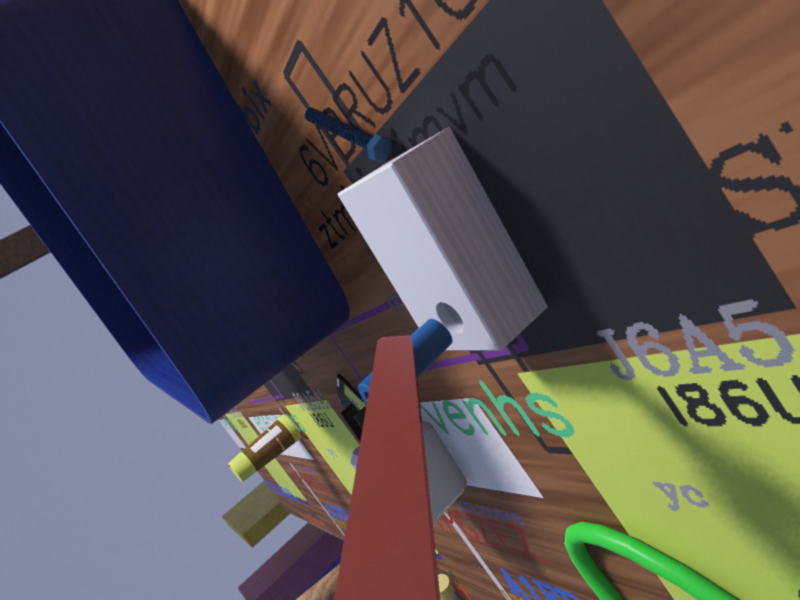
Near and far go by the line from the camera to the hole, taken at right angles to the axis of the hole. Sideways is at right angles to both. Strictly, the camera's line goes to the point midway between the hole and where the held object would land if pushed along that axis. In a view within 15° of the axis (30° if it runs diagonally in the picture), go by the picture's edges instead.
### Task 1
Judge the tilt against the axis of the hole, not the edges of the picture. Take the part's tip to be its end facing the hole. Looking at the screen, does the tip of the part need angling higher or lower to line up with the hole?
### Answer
Lower
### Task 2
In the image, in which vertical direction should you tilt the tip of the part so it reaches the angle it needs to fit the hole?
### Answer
Down
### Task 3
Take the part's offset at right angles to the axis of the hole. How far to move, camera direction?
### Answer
7 mm away from the camera.
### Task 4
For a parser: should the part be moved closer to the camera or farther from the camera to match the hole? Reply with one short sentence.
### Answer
It should be moved farther from the camera.
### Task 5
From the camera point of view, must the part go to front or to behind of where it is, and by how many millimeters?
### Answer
To behind, 7 mm
